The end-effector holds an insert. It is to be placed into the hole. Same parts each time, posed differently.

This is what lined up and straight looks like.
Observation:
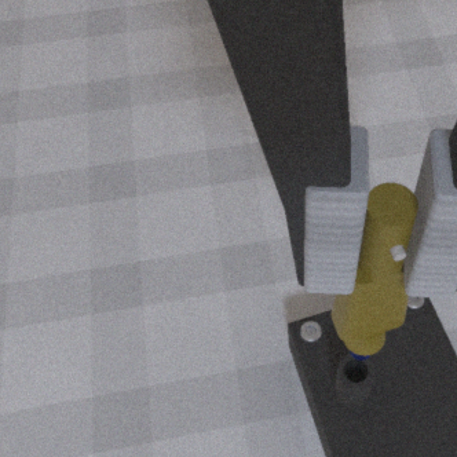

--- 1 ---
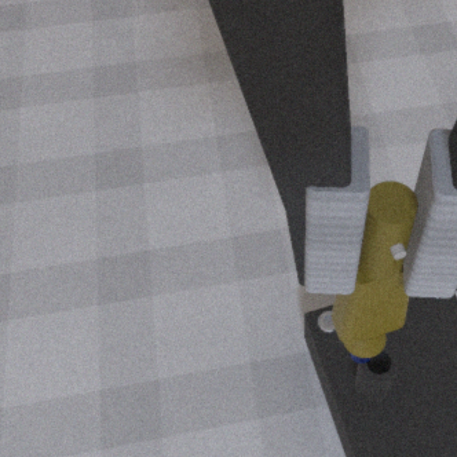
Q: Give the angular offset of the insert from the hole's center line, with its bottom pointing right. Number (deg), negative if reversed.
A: 0.3
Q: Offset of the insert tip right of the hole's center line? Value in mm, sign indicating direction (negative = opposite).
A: -4.8
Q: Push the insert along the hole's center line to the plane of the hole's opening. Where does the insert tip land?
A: [359, 360]
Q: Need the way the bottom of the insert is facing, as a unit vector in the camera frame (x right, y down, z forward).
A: [-0.02, 0.57, 0.82]

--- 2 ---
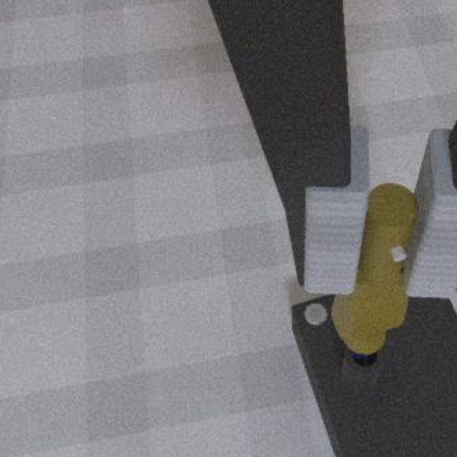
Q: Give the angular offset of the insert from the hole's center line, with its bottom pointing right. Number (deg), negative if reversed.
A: 0.0
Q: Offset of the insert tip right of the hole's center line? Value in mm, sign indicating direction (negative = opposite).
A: -1.2
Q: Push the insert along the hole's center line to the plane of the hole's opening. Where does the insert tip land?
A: [359, 353]
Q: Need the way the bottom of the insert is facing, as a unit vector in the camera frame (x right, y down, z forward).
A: [-0.02, 0.55, 0.84]

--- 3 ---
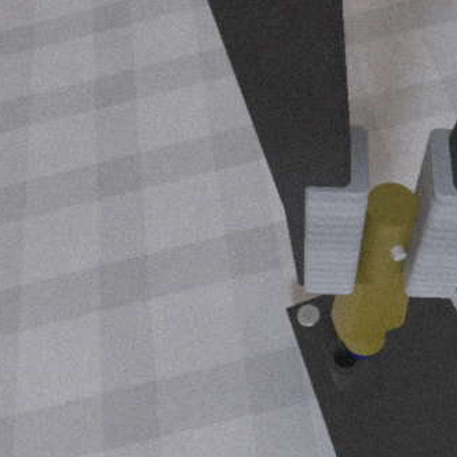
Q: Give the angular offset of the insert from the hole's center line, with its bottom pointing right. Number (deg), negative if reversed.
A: -9.2
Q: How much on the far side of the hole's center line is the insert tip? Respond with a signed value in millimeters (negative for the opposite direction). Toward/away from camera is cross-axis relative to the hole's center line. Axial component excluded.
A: 0.0
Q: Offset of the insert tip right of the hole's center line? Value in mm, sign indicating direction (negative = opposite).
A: 3.8
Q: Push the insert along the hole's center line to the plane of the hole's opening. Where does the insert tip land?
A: [361, 351]
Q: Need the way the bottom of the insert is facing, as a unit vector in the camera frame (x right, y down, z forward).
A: [-0.02, 0.56, 0.83]

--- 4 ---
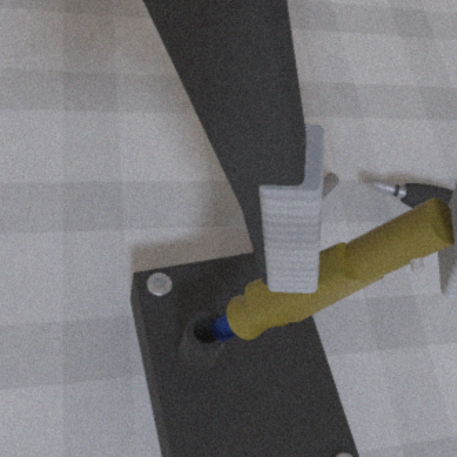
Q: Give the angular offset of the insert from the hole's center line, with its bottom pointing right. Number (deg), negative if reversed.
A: -24.4
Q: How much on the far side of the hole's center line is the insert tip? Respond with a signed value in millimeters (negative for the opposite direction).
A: 0.9
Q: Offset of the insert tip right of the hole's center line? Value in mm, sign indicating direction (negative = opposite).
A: 2.7
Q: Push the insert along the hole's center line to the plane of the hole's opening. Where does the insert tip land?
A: [219, 331]
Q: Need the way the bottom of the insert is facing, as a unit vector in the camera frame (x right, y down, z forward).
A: [-0.66, 0.41, 0.63]

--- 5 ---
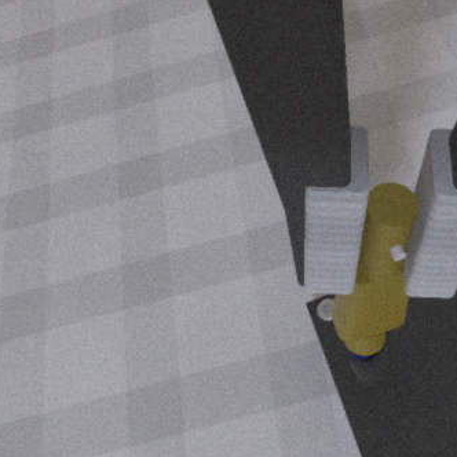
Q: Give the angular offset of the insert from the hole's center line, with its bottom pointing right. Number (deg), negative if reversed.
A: -11.7
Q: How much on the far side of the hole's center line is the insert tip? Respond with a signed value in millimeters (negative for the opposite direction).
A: -0.1
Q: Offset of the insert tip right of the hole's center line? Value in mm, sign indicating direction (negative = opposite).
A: -1.2
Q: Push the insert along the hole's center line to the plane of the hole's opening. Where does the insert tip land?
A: [361, 350]
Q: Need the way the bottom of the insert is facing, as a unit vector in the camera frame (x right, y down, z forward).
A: [-0.02, 0.56, 0.83]

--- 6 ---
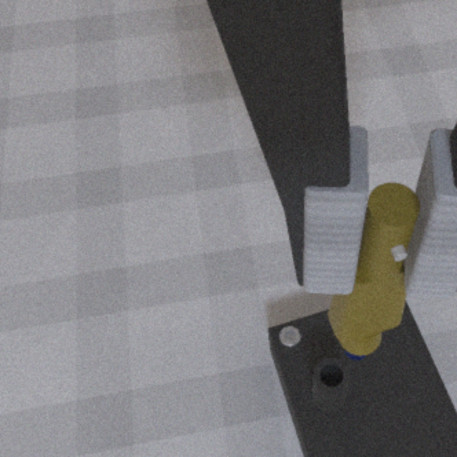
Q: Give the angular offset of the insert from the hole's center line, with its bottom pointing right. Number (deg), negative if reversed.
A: -1.3
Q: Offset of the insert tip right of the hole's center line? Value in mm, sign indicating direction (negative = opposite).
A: 5.0
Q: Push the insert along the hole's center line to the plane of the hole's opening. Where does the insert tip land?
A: [350, 376]
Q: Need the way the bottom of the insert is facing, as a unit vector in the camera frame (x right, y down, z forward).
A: [-0.04, 0.56, 0.83]

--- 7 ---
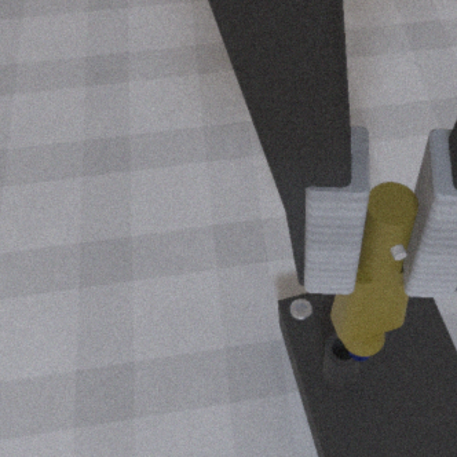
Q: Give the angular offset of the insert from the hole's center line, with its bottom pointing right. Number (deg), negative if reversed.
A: -0.2
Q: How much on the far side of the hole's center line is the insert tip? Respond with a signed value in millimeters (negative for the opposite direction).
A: -2.2
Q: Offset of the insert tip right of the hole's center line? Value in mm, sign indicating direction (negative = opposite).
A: 3.8
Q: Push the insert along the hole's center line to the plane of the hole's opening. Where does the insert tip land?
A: [358, 359]
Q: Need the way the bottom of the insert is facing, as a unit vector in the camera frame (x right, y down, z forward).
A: [-0.02, 0.56, 0.83]
